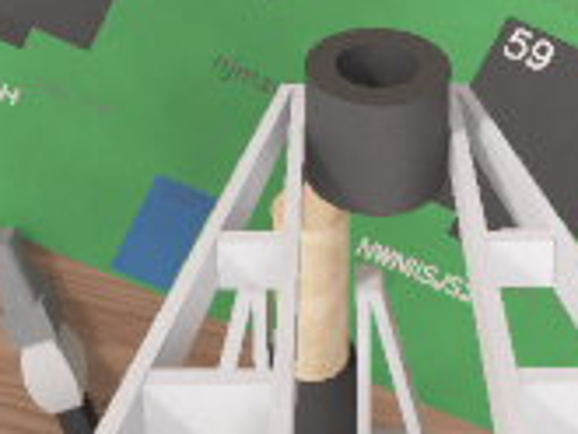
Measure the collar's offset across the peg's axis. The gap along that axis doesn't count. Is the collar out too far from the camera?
No
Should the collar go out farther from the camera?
Yes
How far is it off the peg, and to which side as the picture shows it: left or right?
9 mm to the right
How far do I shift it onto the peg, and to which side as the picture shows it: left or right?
9 mm to the left
